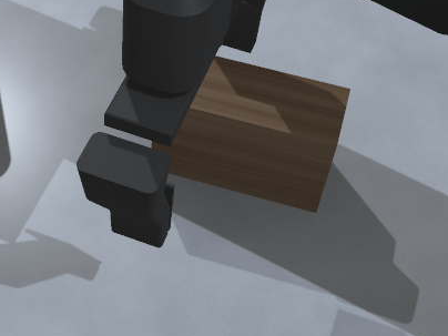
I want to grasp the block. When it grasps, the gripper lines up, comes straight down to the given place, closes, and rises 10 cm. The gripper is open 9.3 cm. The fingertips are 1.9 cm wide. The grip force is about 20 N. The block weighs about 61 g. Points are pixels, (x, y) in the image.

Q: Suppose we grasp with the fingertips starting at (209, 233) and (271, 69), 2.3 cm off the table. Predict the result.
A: It's held firmly, and lifts cleanly.
